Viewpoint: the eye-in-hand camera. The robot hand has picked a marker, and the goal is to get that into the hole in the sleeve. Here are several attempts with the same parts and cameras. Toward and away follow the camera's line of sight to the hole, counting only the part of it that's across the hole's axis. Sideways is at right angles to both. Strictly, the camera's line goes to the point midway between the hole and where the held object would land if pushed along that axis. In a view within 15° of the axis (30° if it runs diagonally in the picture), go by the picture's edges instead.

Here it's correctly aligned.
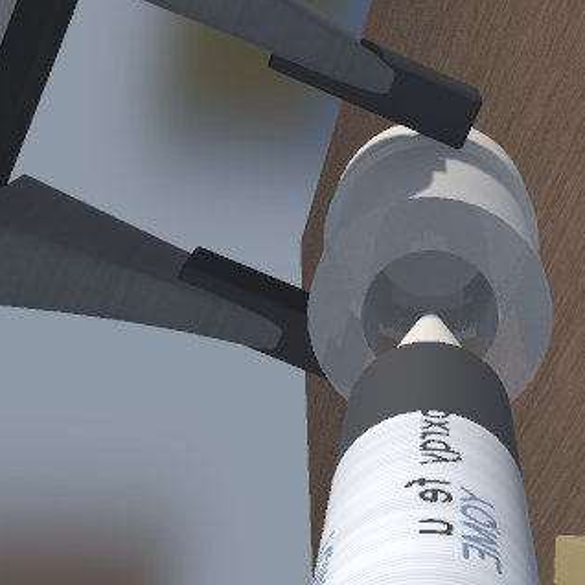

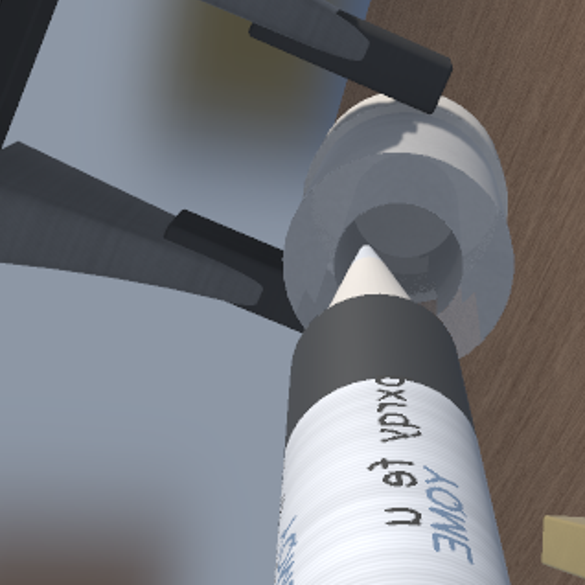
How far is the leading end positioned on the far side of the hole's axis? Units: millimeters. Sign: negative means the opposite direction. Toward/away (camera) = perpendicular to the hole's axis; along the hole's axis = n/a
-4.2
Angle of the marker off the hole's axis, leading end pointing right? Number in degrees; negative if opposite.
-6
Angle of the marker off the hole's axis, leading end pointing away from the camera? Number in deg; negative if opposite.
-6
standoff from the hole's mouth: 10.3 mm

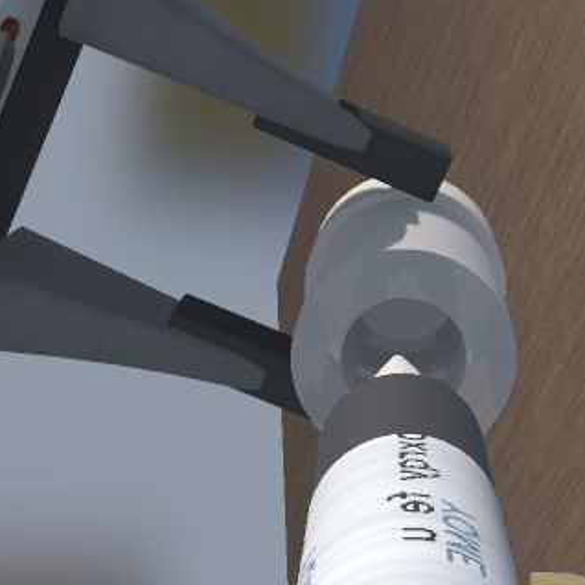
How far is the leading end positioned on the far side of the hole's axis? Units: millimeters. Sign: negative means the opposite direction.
-3.6
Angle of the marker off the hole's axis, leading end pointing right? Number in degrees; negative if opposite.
-1
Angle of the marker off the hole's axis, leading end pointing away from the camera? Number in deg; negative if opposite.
+2
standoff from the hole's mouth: 11.3 mm

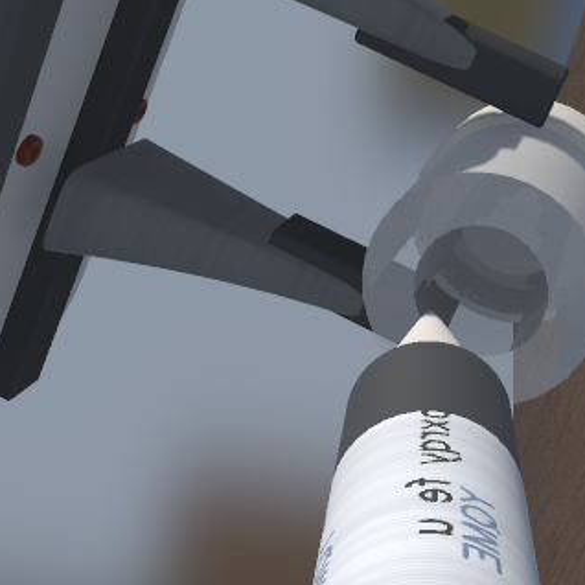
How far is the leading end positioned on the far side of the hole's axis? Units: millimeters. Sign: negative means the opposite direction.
+5.3
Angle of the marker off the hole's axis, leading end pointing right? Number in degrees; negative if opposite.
-10
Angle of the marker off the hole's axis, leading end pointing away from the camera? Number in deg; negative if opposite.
+6
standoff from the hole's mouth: 2.7 mm

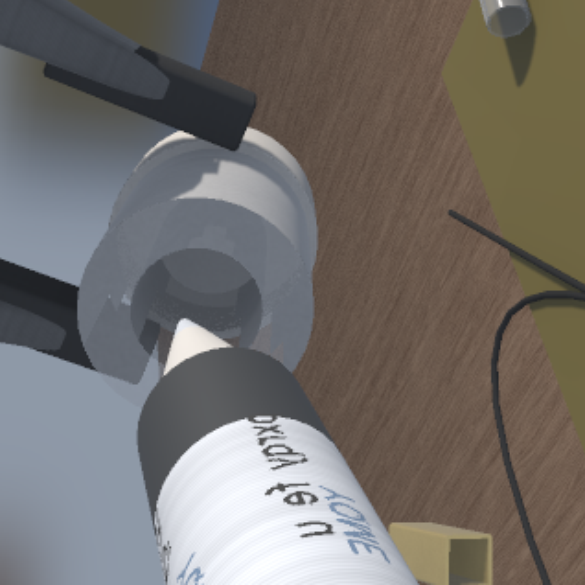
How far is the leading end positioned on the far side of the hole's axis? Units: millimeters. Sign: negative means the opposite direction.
-2.1
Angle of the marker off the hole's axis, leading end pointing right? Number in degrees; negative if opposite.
-11
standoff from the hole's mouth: 12.3 mm

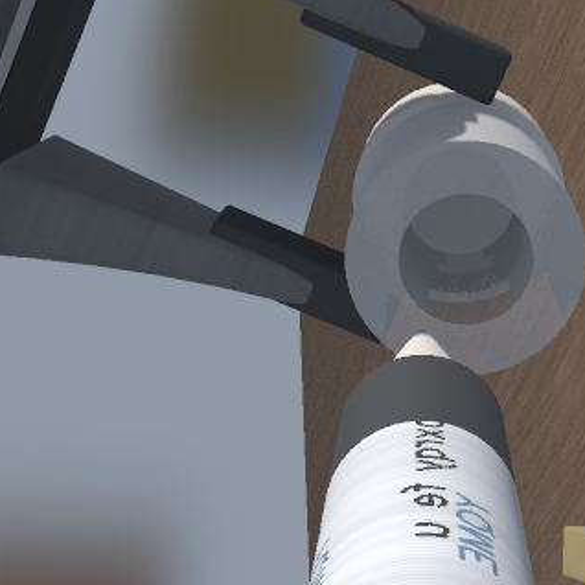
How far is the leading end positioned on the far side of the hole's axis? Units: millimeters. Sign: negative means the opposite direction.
+8.8
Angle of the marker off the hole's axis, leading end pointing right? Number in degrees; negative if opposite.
0
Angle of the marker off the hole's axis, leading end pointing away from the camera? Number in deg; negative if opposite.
+1
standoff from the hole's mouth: 3.2 mm

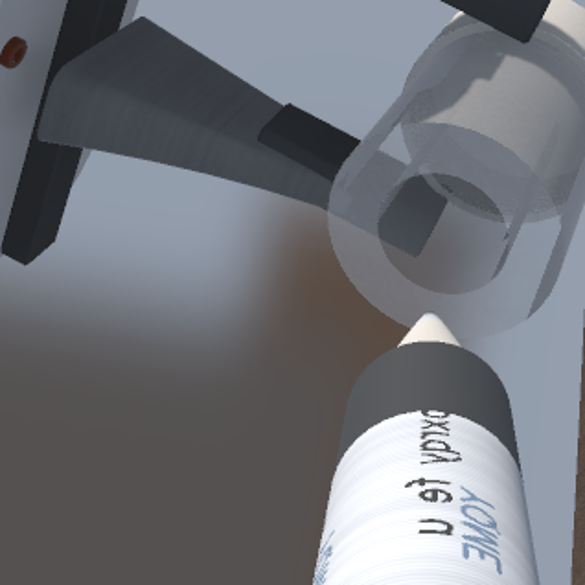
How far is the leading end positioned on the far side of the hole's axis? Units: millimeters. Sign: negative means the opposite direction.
+8.2
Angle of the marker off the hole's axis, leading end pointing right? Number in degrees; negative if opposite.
-8
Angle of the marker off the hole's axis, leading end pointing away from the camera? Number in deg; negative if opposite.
+20
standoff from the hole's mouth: 5.3 mm

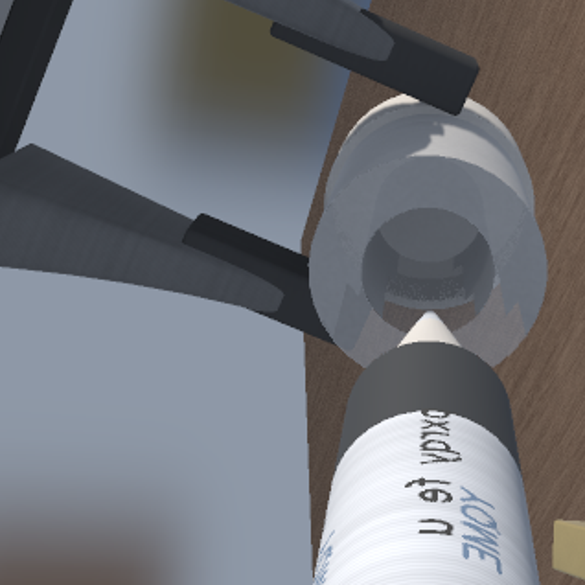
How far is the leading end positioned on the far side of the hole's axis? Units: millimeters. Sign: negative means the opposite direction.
+4.3
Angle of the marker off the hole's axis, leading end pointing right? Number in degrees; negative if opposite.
0
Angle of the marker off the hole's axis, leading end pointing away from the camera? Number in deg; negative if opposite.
0
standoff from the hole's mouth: 4.9 mm
